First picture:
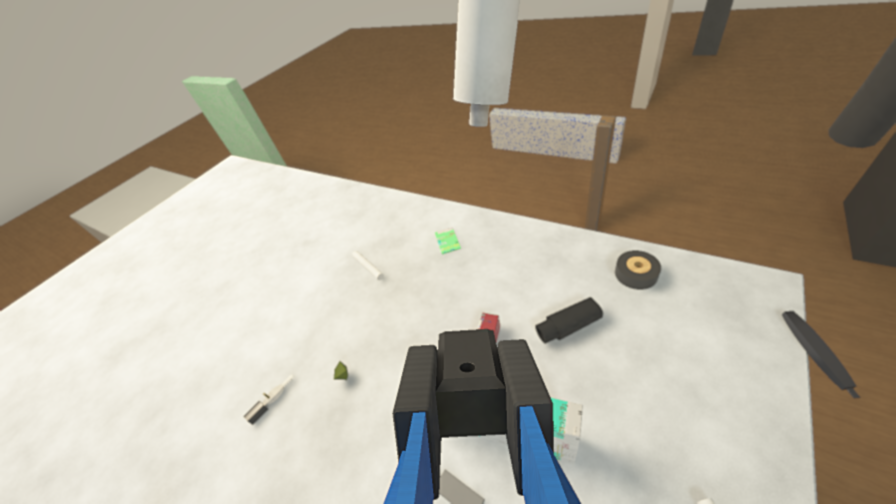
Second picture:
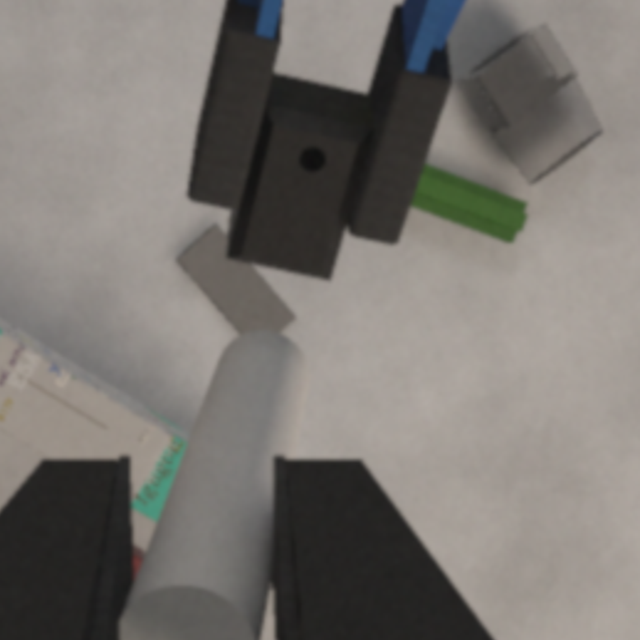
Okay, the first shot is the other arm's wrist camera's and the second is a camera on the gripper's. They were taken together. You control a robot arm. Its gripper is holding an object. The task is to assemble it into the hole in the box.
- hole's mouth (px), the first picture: [467, 367]
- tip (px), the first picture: [478, 124]
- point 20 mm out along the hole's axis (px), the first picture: [462, 294]
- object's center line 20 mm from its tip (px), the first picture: [488, 7]
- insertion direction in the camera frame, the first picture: [0.07, 0.94, 0.33]
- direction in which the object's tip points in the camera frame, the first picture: [-0.05, 0.86, 0.51]
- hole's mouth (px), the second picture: [312, 159]
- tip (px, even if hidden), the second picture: [266, 362]
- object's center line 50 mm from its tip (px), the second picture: [217, 537]
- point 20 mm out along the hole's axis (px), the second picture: [314, 218]
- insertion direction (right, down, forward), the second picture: [0.03, -0.54, 0.84]
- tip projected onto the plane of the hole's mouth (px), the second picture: [271, 166]
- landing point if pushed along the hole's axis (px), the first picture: [488, 360]
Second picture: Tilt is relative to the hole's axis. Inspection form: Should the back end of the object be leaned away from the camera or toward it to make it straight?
The back end should be leaned 12.9° away from the camera.
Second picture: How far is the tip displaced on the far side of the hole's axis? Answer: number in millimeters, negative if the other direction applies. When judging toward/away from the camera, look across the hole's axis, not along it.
1.0
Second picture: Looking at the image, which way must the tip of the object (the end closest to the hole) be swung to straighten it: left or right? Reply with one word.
left
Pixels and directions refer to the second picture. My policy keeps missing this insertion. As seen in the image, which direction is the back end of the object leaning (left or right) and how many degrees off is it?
Left, 4.0 degrees
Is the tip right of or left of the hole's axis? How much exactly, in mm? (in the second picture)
left, 6.0 mm
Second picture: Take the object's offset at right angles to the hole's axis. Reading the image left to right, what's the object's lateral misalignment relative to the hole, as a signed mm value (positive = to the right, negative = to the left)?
-6.0 mm
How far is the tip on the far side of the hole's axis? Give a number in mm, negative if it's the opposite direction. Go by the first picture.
2.7
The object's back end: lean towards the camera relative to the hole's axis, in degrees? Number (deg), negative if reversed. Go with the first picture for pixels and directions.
11.3
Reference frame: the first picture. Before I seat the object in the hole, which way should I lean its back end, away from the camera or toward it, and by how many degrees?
Away from the camera, by 11.3 degrees.
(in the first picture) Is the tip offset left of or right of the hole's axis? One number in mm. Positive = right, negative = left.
5.5
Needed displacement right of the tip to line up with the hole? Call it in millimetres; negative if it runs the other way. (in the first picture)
-5.5
